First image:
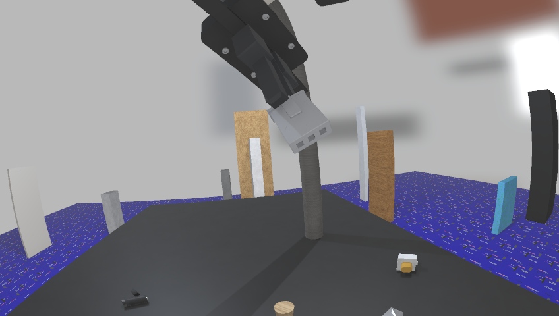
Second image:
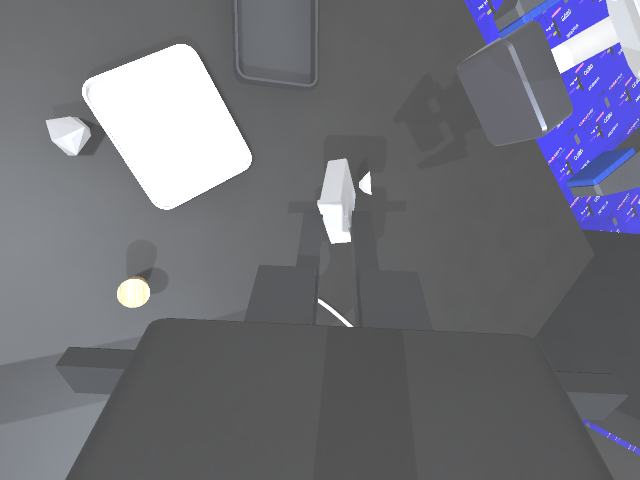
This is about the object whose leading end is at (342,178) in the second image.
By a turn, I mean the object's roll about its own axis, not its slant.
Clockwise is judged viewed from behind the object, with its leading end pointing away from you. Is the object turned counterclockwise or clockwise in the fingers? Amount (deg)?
counterclockwise, 16°
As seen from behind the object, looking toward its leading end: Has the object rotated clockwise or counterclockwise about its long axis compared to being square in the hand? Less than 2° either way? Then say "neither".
counterclockwise
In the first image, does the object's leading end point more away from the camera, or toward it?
toward
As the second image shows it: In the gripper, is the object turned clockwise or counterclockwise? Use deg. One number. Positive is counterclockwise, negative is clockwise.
16
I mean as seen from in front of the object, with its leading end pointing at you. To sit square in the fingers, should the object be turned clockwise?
no
